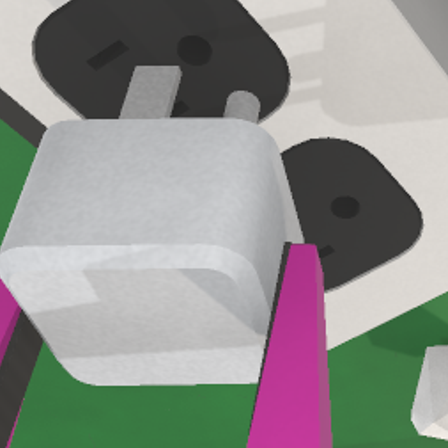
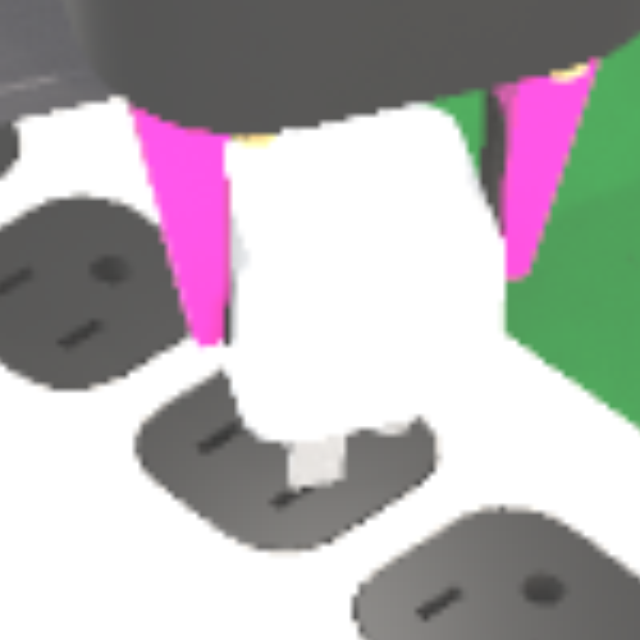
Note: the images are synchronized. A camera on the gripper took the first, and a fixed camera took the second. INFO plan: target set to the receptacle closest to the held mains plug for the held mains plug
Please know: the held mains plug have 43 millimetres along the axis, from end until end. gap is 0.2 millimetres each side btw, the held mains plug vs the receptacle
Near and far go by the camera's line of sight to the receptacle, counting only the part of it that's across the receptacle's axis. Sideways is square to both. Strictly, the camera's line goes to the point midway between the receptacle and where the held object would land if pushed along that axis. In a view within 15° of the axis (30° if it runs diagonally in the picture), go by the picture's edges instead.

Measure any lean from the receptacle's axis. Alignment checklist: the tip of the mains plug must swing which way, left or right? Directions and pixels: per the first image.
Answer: left
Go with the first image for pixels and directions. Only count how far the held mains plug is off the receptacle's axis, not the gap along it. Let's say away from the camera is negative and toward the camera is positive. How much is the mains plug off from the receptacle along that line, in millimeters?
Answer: -0.7 mm
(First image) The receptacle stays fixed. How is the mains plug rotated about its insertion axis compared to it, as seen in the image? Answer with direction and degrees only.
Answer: clockwise 29 degrees
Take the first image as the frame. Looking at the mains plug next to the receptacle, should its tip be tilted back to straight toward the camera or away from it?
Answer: Its tip should be tilted back away from the camera.
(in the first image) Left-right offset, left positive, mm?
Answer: -6.6 mm
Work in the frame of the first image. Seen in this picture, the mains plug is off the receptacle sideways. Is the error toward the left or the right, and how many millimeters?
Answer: Toward the right, 6.6 mm
